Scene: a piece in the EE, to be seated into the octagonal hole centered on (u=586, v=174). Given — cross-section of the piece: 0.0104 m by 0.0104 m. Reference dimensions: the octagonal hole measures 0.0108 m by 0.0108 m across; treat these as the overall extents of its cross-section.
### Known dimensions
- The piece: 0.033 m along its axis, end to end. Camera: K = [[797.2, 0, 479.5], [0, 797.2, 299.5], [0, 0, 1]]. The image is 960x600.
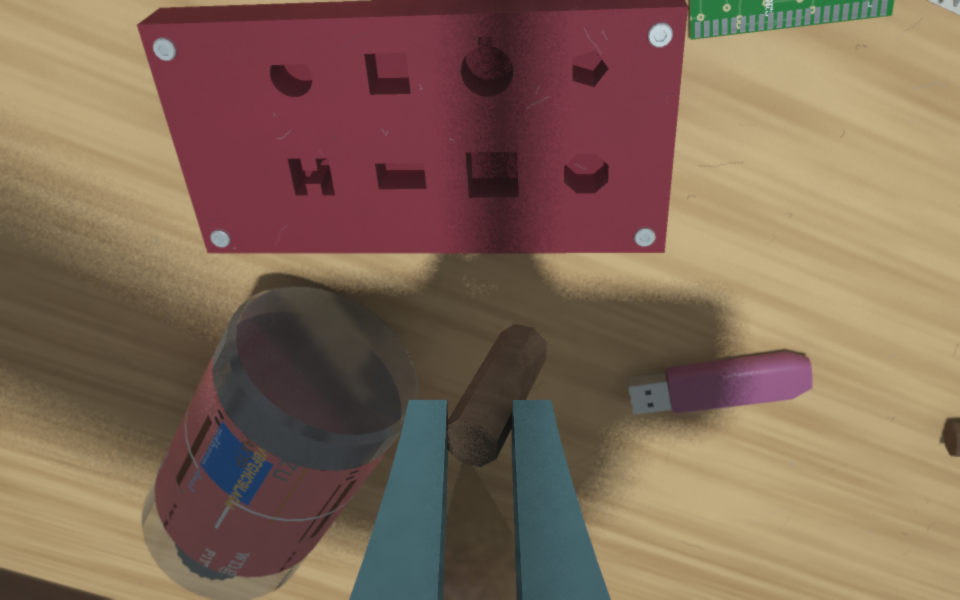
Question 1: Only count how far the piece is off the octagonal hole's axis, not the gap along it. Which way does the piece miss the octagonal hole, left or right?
left

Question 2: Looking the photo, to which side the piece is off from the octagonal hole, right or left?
Left

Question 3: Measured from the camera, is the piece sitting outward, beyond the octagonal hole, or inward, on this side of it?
Outward

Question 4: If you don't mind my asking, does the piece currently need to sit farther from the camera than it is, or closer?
closer

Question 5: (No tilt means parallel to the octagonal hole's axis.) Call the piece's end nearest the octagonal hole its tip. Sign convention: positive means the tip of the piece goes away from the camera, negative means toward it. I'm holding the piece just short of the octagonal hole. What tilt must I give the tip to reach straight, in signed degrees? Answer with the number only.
-4

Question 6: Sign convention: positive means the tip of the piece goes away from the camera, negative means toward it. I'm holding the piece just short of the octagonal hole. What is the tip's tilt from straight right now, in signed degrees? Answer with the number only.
4

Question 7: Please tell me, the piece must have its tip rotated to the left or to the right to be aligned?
To the left.

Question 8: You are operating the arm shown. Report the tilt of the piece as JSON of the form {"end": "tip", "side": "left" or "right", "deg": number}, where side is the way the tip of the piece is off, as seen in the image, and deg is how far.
{"end": "tip", "side": "right", "deg": 15}

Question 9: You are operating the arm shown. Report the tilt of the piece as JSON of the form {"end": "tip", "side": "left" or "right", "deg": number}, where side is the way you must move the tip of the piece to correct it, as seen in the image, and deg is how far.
{"end": "tip", "side": "left", "deg": 15}
